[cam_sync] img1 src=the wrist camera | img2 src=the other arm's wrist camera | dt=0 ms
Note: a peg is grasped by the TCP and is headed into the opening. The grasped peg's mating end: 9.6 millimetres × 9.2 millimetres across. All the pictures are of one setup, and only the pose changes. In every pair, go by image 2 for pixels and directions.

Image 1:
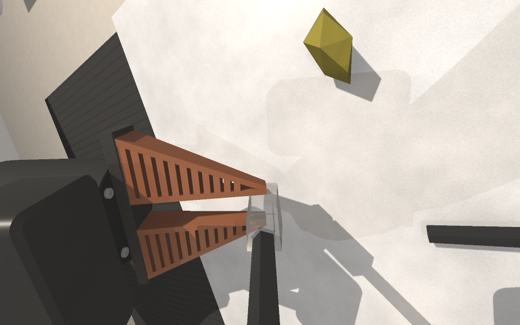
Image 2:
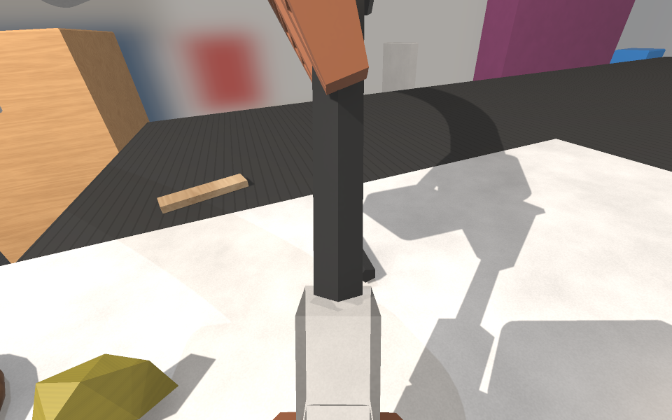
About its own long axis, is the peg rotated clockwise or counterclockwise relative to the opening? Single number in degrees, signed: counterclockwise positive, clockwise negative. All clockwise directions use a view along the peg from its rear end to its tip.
0
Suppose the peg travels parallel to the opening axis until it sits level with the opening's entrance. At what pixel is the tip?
(338, 298)

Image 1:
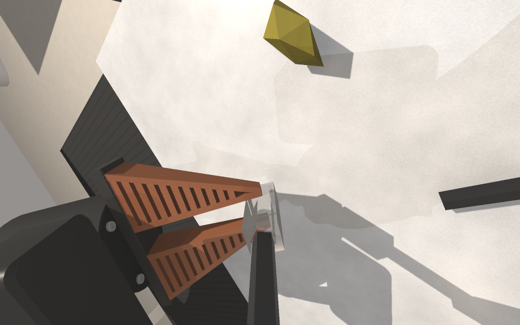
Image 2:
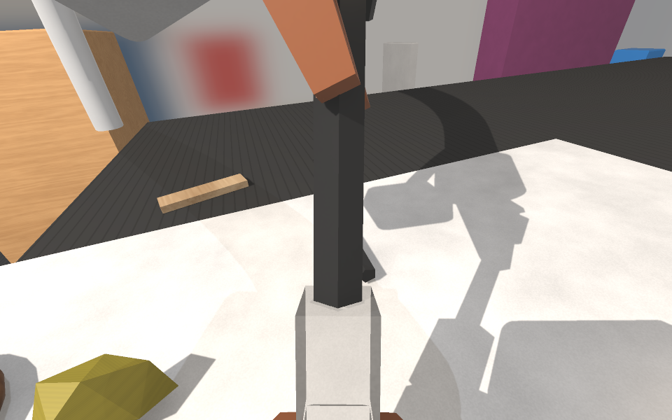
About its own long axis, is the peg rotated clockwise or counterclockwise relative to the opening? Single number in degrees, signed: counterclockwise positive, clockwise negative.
0
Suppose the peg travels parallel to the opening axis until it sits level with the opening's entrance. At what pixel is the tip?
(337, 298)

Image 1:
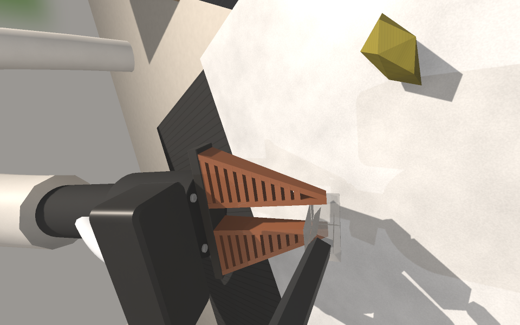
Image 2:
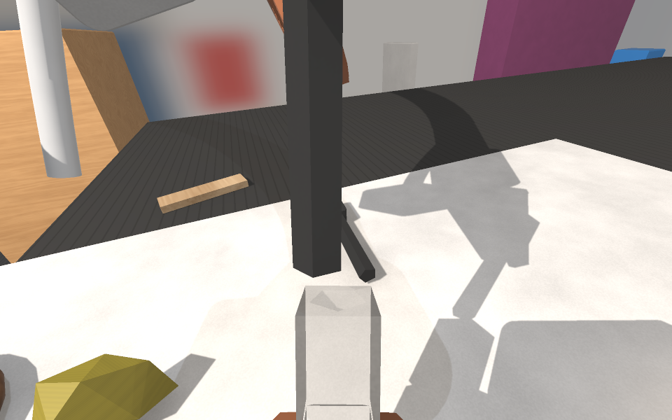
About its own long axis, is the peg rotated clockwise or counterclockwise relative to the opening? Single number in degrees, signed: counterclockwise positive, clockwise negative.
-8
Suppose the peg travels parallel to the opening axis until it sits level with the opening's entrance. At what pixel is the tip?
(318, 298)

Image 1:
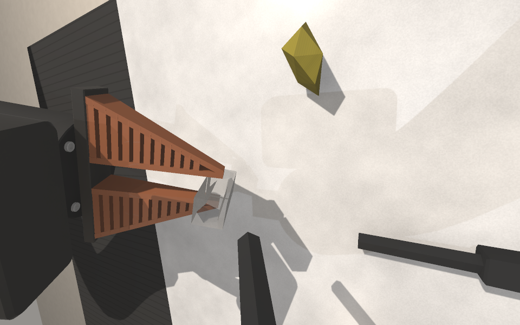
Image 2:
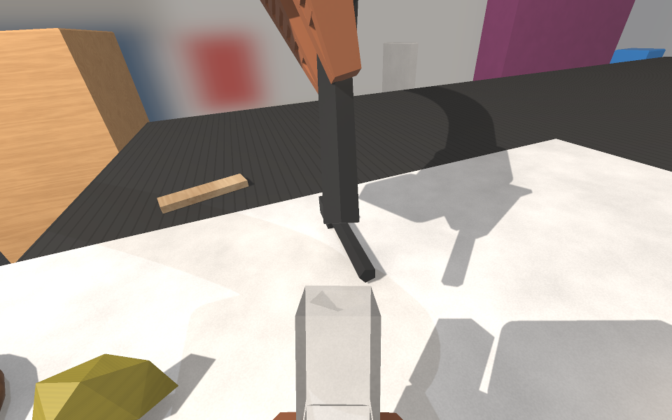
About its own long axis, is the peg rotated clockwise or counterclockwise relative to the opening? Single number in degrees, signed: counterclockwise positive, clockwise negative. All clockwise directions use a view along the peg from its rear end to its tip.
-2
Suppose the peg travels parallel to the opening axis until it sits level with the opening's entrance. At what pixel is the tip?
(341, 269)

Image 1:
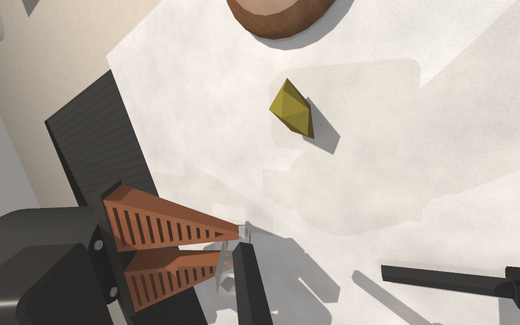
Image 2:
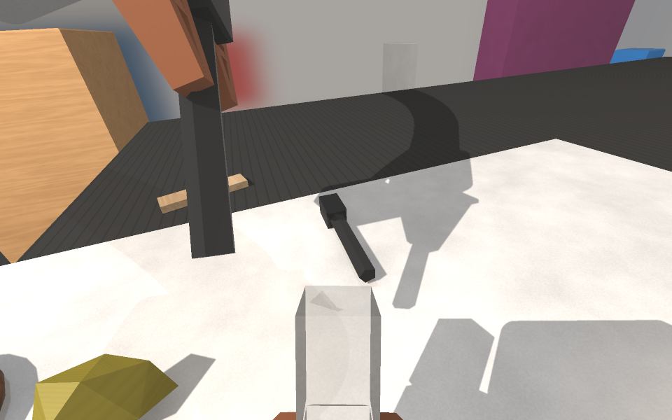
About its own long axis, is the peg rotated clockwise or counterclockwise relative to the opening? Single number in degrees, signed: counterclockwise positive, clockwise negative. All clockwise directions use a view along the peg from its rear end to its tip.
0
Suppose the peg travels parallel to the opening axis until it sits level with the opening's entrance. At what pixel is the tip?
(217, 285)

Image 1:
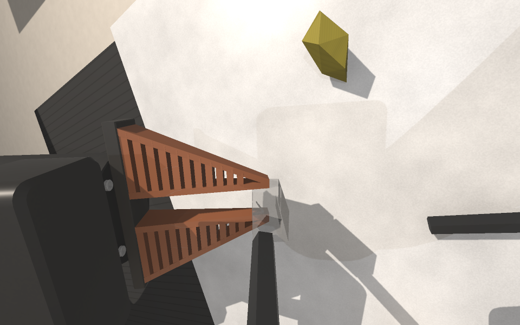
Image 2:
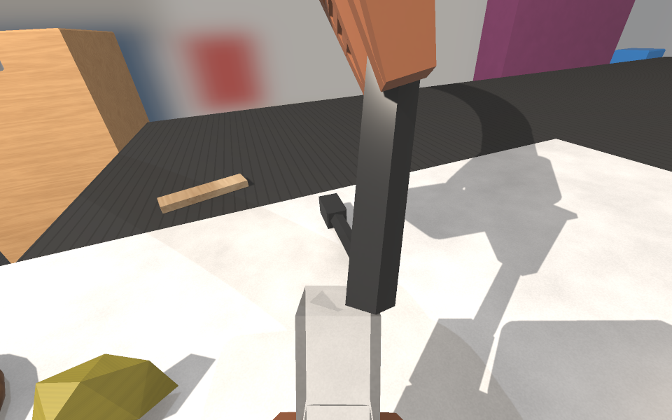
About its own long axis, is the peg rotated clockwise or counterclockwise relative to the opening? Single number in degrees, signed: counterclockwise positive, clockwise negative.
8
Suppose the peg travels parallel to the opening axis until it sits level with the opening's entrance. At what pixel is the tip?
(368, 304)
